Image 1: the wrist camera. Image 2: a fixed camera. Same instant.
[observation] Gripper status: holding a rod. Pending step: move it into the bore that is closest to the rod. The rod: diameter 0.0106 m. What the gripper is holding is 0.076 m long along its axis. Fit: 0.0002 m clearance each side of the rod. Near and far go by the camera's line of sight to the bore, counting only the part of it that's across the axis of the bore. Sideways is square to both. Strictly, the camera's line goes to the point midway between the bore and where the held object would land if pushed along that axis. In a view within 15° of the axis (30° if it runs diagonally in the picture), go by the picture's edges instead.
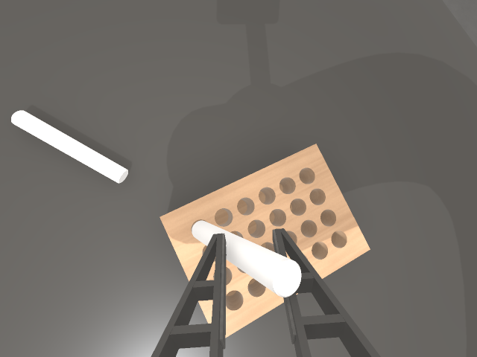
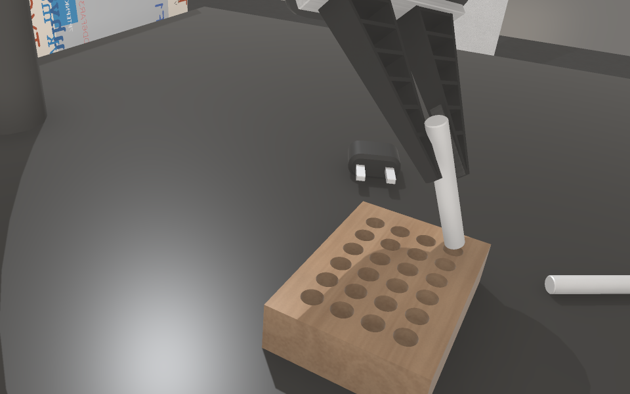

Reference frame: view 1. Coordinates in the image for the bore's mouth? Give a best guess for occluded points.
(200, 228)
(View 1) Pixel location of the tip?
(200, 229)
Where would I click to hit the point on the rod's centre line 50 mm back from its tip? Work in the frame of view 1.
(244, 254)
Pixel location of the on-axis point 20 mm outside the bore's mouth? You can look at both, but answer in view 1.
(200, 231)
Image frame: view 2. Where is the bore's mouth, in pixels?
(453, 250)
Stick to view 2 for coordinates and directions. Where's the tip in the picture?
(454, 243)
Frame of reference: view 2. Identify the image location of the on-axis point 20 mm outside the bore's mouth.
(461, 218)
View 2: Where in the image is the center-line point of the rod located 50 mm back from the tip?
(443, 166)
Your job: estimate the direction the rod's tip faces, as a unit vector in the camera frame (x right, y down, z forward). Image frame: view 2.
[0.26, 0.78, 0.57]
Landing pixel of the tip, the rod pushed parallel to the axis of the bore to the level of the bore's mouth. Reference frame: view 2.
(452, 249)
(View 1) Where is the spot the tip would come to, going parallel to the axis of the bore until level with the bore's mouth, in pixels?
(200, 229)
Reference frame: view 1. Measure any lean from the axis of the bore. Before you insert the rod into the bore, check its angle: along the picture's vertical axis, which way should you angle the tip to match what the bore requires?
Down
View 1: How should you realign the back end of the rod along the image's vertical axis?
Tilt it up
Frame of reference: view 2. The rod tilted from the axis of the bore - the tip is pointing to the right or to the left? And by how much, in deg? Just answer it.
right, 17°
